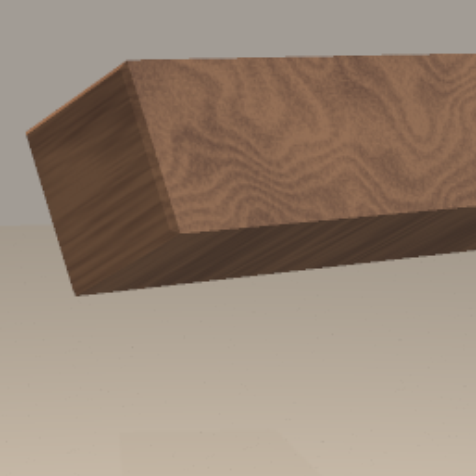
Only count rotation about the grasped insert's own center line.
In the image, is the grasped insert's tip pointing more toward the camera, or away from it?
Toward
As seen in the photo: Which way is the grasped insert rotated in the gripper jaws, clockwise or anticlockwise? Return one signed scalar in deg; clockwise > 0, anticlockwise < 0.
-31
